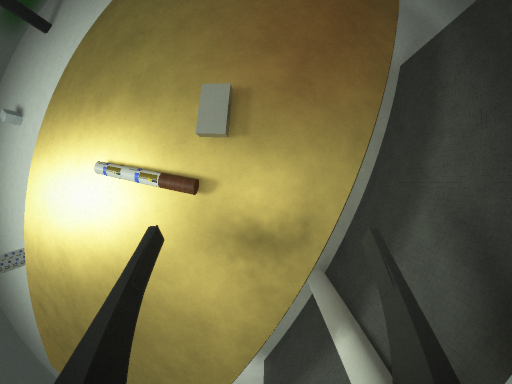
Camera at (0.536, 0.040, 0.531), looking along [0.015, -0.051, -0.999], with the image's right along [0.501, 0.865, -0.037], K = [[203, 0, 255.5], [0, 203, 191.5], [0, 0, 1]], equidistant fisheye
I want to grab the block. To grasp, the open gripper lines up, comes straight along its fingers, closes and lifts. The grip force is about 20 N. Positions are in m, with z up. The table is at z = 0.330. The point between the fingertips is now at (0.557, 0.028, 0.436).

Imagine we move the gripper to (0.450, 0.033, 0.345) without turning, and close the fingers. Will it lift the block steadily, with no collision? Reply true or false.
true

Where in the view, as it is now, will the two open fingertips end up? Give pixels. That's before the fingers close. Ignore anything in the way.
(164, 117) and (266, 111)

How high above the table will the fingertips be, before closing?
0.015 m
